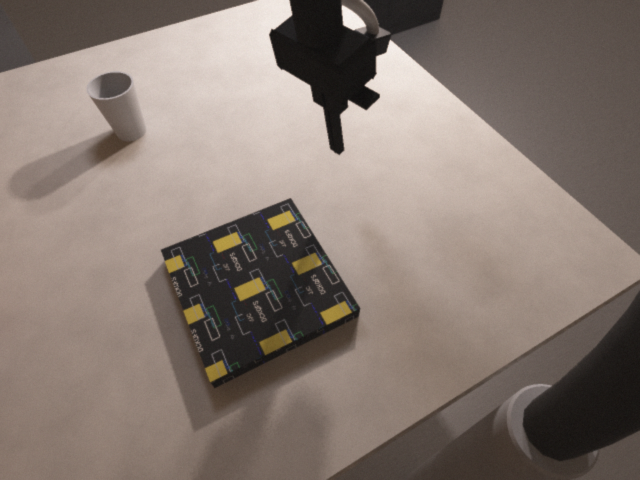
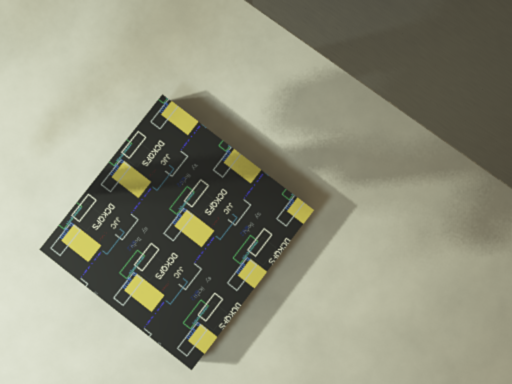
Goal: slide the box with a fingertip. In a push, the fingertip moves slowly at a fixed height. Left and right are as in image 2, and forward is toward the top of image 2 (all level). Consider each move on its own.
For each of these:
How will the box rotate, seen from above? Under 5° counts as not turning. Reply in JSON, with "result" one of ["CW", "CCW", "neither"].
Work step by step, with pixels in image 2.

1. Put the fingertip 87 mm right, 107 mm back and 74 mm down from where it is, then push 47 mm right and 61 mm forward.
Center of mass: [179, 229]
Path: [79, 311] to [128, 248]
Looking along the push, its line passes 28 mm left of the center of mass.
Pushing on the left turns it clockwise.
Answer: {"result": "CW"}

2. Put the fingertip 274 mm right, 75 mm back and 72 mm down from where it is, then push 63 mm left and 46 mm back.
Center of mass: [179, 229]
Path: [271, 278] to [206, 326]
Looking along the push, its line passes 92 mm left of the center of mass.
Pushing on the left turns it clockwise.
Answer: {"result": "CW"}
